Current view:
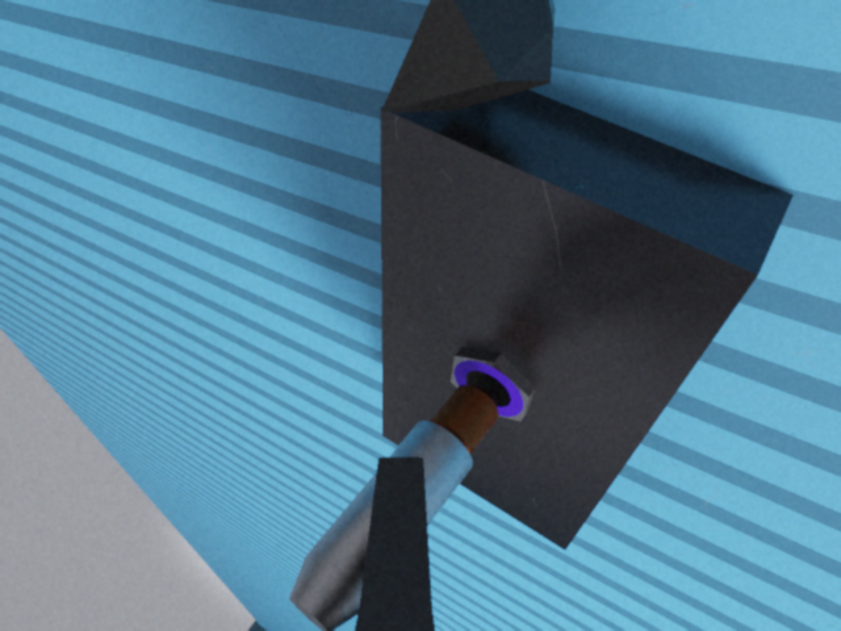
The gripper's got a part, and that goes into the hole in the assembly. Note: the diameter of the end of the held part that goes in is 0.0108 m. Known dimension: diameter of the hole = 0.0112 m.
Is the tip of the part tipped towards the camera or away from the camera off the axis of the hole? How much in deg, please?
1.1° towards
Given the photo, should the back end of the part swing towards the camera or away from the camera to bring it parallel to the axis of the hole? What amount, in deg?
1.1° towards
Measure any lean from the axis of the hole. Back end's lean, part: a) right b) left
b
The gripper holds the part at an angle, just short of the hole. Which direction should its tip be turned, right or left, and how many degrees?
Left, 3.4 degrees
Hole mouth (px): (488, 389)
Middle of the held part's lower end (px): (481, 398)
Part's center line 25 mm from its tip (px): (411, 487)
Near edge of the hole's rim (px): (495, 377)
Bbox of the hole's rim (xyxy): [465, 370, 511, 407]
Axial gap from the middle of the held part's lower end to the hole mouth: 3 mm
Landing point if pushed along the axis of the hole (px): (487, 389)
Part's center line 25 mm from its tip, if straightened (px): (417, 491)
